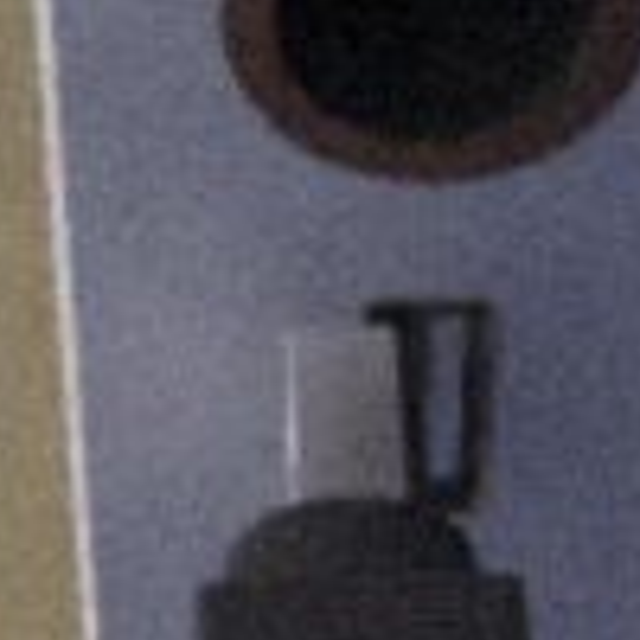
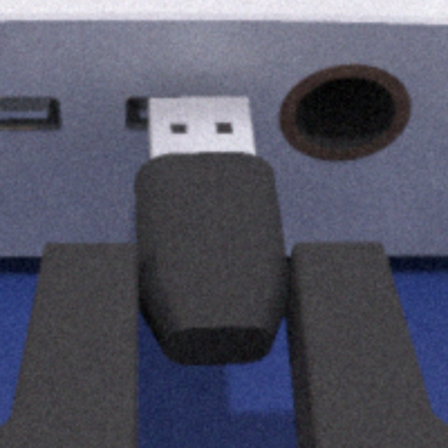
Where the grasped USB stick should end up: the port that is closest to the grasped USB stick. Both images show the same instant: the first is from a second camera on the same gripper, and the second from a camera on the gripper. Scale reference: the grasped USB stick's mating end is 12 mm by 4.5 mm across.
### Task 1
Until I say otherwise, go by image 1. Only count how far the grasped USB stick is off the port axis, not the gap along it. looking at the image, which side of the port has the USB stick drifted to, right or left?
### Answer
left
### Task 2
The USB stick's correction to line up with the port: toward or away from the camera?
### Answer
Away
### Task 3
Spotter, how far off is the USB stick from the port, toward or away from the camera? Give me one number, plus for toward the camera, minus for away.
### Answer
+2.6 mm
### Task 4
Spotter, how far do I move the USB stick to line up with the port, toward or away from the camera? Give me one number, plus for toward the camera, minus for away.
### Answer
-2.6 mm
